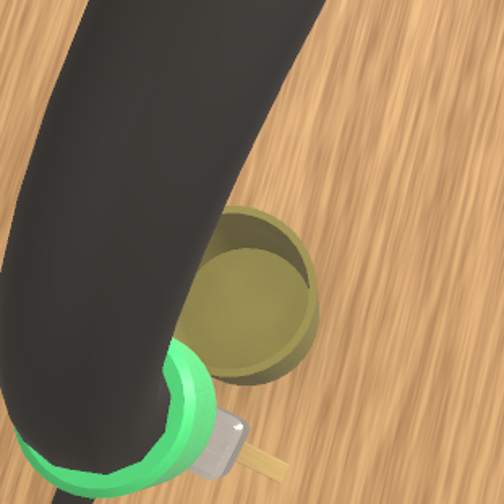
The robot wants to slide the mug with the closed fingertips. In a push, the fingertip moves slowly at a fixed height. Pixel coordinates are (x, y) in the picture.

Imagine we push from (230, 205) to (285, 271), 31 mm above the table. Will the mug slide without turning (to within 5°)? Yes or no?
No
